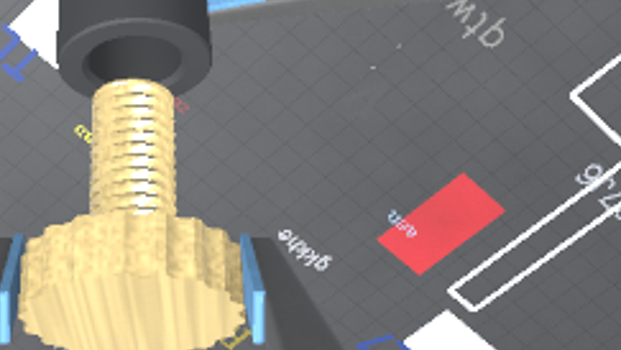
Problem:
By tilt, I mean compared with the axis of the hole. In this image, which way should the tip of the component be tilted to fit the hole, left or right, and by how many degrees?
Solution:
Left, 2 degrees
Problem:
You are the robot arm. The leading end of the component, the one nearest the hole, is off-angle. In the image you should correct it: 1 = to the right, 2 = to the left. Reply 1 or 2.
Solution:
2
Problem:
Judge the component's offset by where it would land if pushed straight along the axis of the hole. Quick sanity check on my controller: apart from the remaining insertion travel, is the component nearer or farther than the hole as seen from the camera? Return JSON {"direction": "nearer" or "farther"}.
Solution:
{"direction": "farther"}
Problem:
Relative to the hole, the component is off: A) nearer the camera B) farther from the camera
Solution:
B
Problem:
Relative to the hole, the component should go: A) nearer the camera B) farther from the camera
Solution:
A
